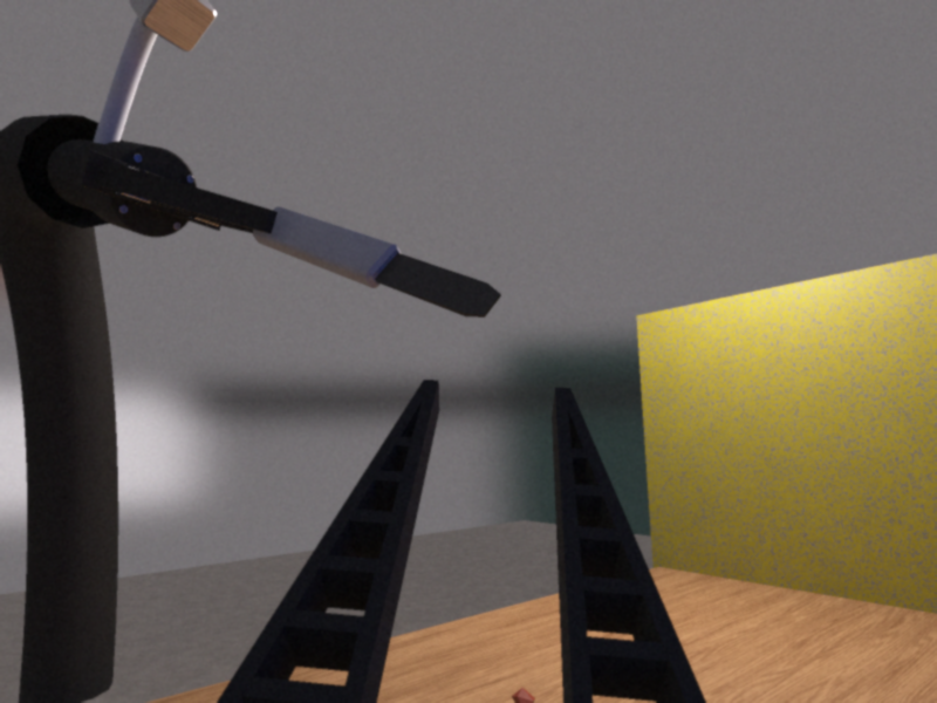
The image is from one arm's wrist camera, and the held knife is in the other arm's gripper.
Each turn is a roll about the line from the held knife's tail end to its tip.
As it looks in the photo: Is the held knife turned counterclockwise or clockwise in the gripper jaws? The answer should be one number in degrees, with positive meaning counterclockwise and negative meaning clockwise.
-31
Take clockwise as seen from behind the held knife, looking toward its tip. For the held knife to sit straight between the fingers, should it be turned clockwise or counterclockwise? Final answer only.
clockwise
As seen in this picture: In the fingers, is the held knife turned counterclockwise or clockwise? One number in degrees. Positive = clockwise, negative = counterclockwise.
+31
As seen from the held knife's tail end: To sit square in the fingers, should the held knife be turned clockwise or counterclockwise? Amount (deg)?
31 degrees clockwise
